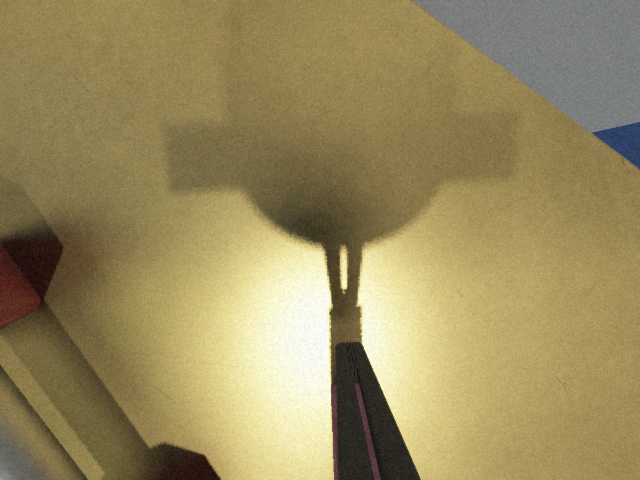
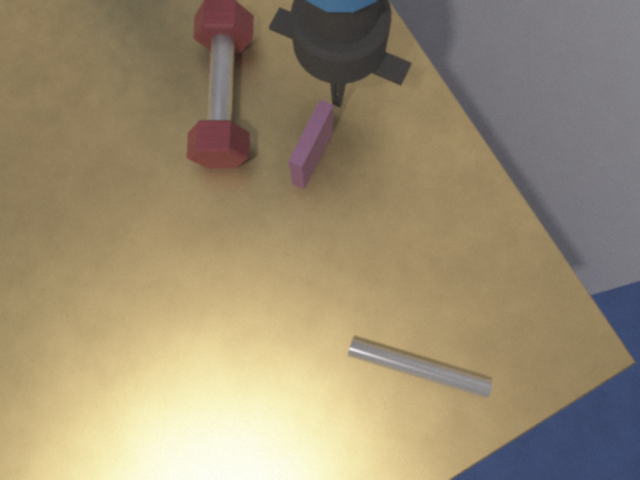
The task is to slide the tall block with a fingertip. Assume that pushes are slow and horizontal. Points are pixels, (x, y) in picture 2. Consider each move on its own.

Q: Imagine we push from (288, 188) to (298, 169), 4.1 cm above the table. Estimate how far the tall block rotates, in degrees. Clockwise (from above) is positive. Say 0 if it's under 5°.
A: 0

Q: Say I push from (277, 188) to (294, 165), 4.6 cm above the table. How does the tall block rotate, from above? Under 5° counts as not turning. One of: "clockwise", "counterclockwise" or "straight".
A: straight

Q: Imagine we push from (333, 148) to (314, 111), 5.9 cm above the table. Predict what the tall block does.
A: It starts to tip over.

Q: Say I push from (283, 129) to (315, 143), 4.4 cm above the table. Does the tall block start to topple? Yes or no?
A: Yes

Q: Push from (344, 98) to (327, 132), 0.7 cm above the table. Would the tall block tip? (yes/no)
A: no
